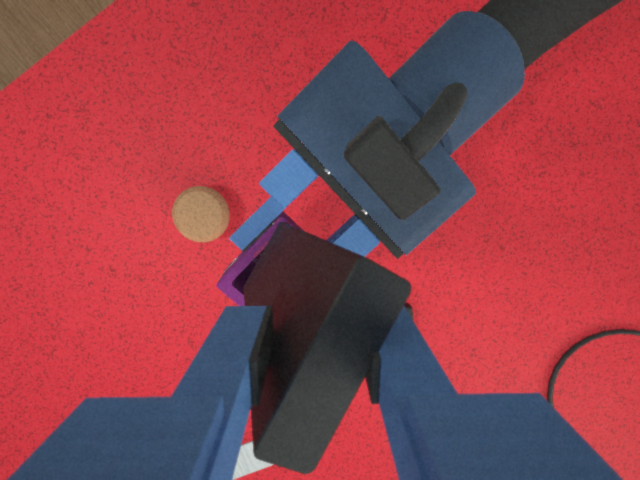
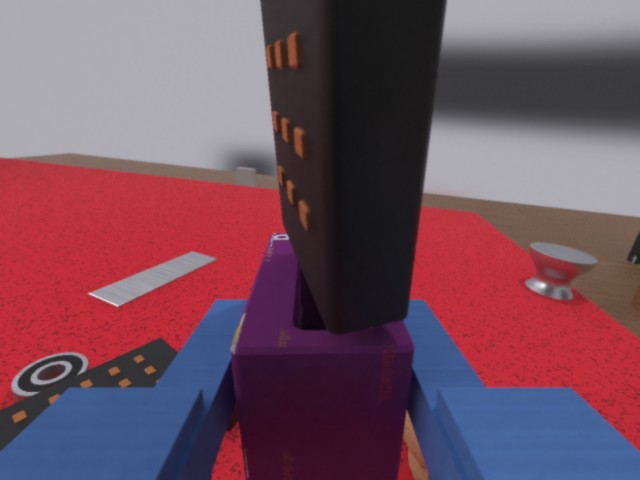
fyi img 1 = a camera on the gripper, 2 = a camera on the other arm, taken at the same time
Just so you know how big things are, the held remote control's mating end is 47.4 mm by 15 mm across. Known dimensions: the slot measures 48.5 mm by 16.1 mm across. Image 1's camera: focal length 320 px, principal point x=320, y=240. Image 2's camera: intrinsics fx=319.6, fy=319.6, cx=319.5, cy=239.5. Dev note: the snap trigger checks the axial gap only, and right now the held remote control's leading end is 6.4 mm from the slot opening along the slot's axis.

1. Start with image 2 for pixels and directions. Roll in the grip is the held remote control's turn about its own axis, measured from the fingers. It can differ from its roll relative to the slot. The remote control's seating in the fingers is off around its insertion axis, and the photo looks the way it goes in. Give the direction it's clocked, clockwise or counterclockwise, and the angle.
clockwise, 30°

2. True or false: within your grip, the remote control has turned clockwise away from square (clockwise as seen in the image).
True

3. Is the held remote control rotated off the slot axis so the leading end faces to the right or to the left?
Right

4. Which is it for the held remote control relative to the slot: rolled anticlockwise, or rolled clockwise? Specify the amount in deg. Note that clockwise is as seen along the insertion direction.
14° anticlockwise

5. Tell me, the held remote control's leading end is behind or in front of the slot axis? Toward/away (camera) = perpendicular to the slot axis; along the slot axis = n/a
In front

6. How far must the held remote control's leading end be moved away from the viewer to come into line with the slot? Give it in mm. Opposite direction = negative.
+6

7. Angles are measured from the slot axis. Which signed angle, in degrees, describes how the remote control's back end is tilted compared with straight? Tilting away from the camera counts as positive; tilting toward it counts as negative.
-8°
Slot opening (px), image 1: x=266, y=264
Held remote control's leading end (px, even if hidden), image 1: x=272, y=260
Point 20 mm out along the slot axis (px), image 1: x=264, y=273
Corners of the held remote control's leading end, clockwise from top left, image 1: x=280, y=221, x=300, y=232, x=263, y=298, x=243, y=288
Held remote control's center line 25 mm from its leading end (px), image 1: x=276, y=268
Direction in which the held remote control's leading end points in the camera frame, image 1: [-0.25, -0.11, 0.96]
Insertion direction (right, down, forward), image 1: [-0.12, -0.18, 0.98]
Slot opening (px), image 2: x=328, y=271
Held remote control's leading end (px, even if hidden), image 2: x=330, y=258
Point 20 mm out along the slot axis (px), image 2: x=329, y=194
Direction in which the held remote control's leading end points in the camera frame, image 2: [0.04, 0.88, 0.48]
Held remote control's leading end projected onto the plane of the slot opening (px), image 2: x=330, y=283
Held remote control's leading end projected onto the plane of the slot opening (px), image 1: x=272, y=257

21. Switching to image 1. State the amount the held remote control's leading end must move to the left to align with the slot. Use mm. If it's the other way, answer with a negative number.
+4

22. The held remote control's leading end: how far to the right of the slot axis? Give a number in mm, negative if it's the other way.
+4
